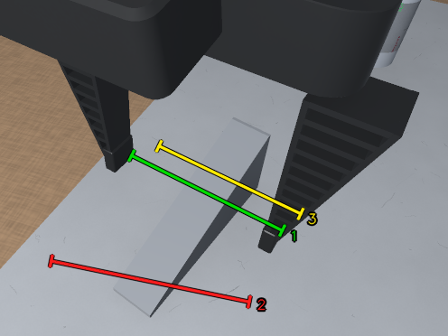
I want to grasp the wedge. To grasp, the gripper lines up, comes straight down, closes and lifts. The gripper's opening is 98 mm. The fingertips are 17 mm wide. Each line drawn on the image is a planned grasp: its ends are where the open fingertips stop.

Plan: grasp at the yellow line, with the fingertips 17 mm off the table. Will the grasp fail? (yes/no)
no
